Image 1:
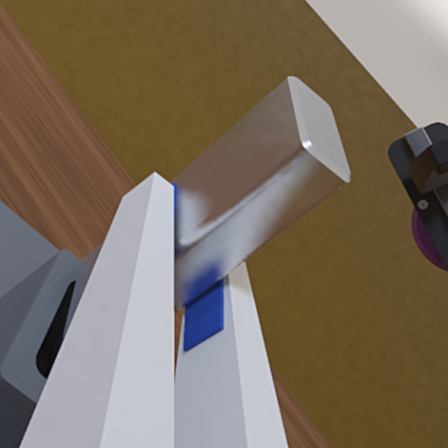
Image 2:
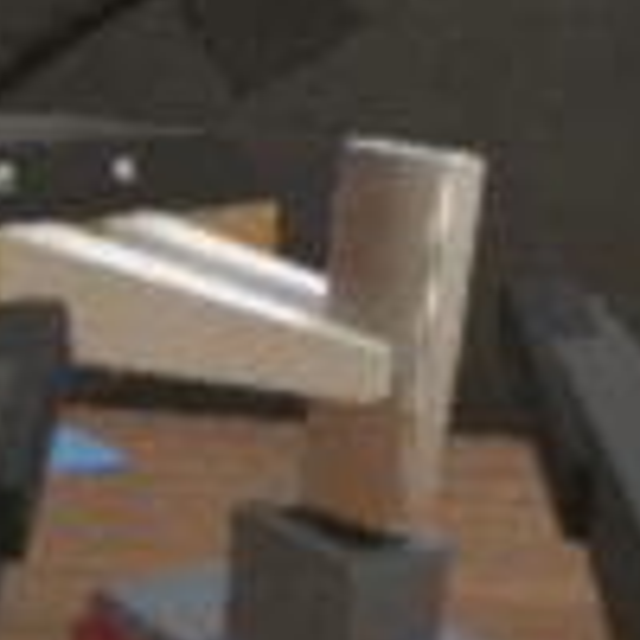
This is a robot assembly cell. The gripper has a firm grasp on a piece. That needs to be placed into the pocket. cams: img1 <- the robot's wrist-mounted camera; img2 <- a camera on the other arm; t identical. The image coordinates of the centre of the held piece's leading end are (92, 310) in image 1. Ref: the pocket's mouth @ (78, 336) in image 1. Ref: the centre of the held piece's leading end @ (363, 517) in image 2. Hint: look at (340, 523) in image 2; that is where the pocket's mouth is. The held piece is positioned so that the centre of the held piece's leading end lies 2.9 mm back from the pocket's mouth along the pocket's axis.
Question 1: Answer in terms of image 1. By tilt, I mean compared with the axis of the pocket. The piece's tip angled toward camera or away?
away
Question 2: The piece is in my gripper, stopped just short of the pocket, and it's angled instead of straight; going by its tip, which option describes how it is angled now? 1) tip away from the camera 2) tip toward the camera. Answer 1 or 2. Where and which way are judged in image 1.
1
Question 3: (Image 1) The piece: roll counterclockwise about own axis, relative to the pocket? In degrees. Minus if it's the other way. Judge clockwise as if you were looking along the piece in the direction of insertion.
9
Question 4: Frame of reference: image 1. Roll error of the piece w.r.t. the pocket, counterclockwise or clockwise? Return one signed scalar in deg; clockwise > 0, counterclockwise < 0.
-9
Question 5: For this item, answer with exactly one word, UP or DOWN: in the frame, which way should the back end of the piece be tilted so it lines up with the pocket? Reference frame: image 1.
DOWN
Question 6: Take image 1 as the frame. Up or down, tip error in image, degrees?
Down 3°
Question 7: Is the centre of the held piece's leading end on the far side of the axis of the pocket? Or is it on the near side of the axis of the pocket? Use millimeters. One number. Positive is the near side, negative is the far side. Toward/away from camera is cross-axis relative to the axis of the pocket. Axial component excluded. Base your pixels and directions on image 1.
-4.6
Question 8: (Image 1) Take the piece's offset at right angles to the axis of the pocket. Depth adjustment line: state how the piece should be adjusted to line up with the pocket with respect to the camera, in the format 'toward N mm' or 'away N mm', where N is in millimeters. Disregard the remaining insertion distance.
toward 4.6 mm
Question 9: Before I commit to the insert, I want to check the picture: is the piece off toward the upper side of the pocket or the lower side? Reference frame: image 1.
It's off toward the upper side in the picture.
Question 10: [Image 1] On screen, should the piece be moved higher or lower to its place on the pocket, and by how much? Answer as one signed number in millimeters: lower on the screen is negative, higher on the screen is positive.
-2.8 mm
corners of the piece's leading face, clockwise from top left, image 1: (82, 261), (118, 282), (104, 365), (63, 343)
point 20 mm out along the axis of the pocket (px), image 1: (142, 292)
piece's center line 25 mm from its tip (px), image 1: (167, 248)
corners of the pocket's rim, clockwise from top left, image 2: (267, 509), (323, 497), (415, 538), (358, 553)
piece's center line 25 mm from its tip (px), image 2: (382, 381)
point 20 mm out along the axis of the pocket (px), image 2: (349, 418)
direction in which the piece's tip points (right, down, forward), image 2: [-0.12, 0.96, 0.26]
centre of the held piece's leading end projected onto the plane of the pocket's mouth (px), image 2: (361, 532)
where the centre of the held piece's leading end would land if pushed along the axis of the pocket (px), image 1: (84, 316)
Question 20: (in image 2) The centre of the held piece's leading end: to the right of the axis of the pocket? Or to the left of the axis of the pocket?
right
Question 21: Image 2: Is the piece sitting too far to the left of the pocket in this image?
No
